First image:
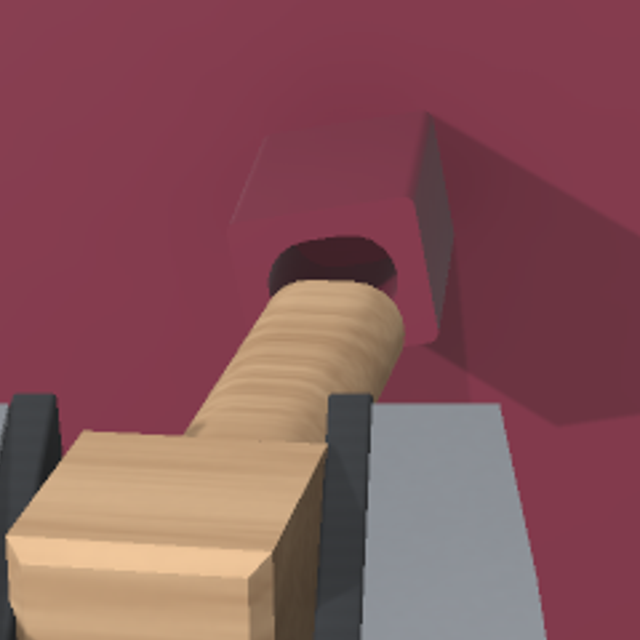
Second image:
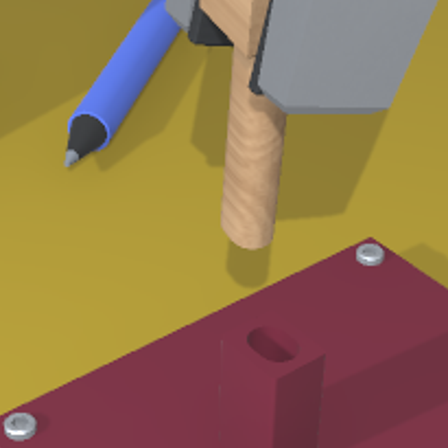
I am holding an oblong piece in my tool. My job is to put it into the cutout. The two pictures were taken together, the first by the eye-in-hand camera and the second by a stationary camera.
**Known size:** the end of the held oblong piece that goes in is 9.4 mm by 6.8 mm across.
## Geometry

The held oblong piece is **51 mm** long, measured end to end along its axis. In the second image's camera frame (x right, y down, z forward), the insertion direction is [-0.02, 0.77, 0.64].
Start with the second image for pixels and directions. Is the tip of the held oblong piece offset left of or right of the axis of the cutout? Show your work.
Tip at (246, 229), cutout at (273, 343)
Gap along the axis ≈ 22.6 mm
Pushed straight in, it lands at (242, 344)
Its miss has a component of 30.7 px left
Scale that way ≈ 6.18 px/mm
Offset = 30.7 / 6.18 = 5.0 mm
So: left
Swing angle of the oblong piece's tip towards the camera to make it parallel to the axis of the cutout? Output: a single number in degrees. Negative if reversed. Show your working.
If it were straight, the oblong piece would be seen about 55° from end-on
It's seen about 50° from end-on
Its tail end leans 55 - 50 = 5° towards the camera, so its tip points away from the camera
So: 5
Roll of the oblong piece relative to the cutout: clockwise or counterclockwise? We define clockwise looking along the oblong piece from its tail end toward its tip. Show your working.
Across its tip, its midline runs from (227, 235) to (266, 223)
Matched to the cutout, that would run from (229, 237) to (263, 220)
So it's rolled about 10° clockwise
So: clockwise
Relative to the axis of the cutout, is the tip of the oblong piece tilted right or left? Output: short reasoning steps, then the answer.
Tip at (246, 229)
30 mm back along its center line: (262, 59)
If it were straight, that would be at (253, 49)
The difference has a component of 9.8 px right
At about 7.31 px/mm, that's 9.8 / 7.31 = 1.3 mm
Its tail end leans asin(1.3 / 30) = 2° that way, so its tip points left
So: left
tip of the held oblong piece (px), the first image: (333, 330)
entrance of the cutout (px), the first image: (333, 283)
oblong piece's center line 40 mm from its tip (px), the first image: (191, 582)
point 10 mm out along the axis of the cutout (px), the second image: (275, 294)
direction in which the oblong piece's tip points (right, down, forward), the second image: [-0.06, 0.71, 0.70]
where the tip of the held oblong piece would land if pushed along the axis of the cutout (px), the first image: (361, 224)
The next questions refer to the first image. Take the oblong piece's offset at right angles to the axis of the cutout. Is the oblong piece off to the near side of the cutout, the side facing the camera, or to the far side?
near
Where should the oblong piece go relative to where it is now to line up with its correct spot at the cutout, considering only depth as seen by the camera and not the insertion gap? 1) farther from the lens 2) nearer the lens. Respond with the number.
1
